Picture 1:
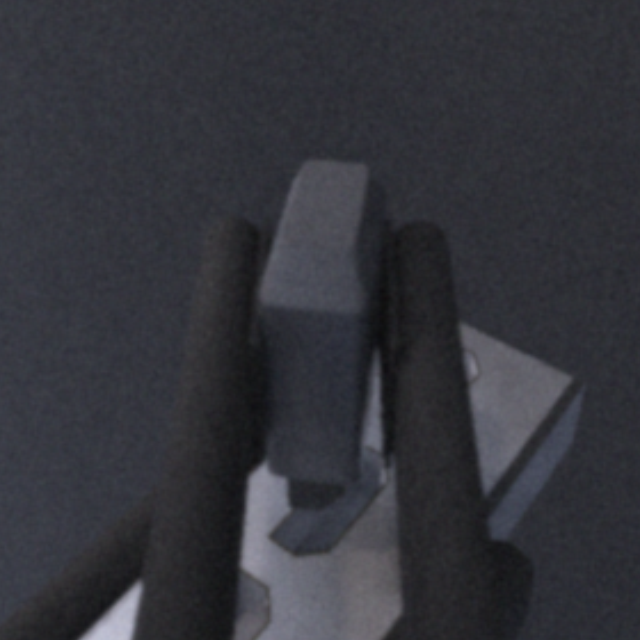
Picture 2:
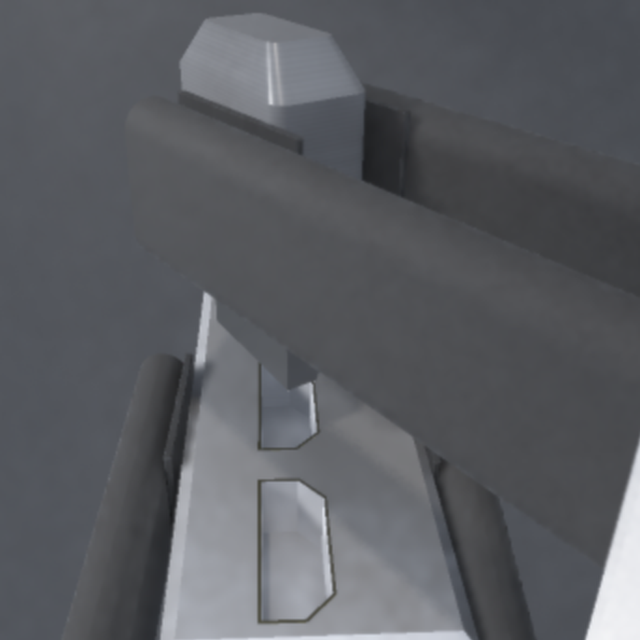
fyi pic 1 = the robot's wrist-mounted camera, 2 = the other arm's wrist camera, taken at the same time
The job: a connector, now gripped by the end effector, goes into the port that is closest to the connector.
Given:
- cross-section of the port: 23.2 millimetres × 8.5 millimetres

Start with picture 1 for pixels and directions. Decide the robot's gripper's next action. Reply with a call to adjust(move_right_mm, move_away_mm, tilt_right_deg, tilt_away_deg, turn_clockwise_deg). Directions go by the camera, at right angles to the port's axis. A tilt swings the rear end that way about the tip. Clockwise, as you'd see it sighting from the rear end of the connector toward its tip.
adjust(1.9, -1.2, 0, 0, 29)
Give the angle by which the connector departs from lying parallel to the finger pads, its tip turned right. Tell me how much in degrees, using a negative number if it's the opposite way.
0.6
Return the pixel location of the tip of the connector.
(326, 450)
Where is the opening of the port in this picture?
(337, 500)
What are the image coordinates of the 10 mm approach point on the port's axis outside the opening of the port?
(338, 459)
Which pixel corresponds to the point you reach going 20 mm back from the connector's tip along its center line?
(326, 358)
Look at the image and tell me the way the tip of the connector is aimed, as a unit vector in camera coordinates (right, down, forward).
[-0.01, 0.83, 0.55]
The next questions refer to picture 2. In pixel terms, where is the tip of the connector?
(272, 347)
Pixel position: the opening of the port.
(287, 401)
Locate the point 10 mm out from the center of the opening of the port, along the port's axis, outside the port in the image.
(287, 349)
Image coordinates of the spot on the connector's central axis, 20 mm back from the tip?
(269, 229)
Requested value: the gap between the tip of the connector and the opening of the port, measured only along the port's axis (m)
0.0105
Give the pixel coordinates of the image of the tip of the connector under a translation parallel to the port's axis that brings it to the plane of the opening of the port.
(273, 401)
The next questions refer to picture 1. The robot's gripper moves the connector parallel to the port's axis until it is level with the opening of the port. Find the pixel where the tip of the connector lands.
(325, 493)
